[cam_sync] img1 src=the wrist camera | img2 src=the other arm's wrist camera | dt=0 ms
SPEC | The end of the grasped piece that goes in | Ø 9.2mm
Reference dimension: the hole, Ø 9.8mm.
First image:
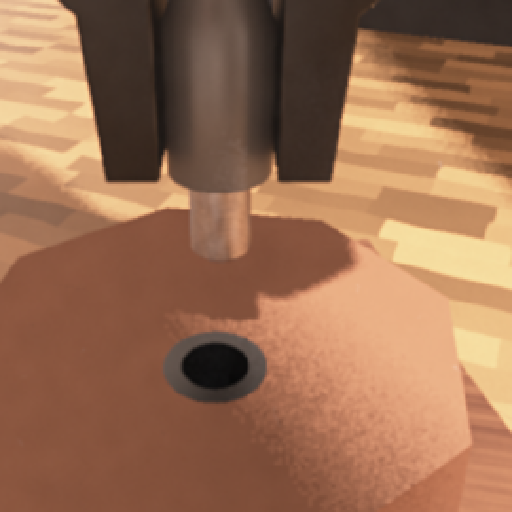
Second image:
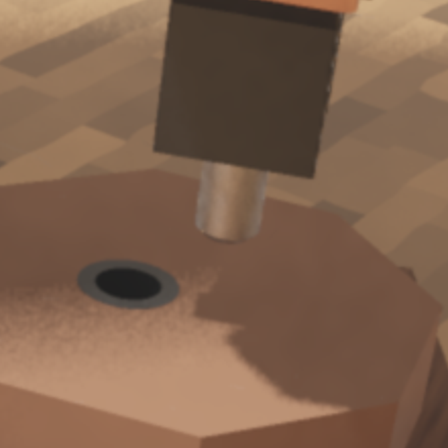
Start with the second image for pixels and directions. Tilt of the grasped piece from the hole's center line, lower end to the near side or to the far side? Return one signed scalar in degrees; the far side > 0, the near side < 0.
-0.3
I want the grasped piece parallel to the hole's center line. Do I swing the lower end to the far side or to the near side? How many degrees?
0.3° to the far side
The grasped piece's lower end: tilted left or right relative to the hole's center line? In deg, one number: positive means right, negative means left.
0.0
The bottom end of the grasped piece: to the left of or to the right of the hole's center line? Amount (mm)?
13 mm right
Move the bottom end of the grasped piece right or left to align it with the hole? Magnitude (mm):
13 mm left
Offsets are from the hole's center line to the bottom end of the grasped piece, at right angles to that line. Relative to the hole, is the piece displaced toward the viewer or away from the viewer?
Toward the viewer
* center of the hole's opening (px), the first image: [215, 365]
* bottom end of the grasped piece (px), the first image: [220, 250]
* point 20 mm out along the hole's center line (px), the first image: [214, 246]
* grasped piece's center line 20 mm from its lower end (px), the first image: [219, 129]
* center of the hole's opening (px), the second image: [128, 284]
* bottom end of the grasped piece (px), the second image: [225, 233]
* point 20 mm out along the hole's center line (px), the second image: [143, 158]
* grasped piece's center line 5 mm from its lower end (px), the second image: [230, 201]
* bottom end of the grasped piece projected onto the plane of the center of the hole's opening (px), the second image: [215, 301]
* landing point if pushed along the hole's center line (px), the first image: [221, 309]
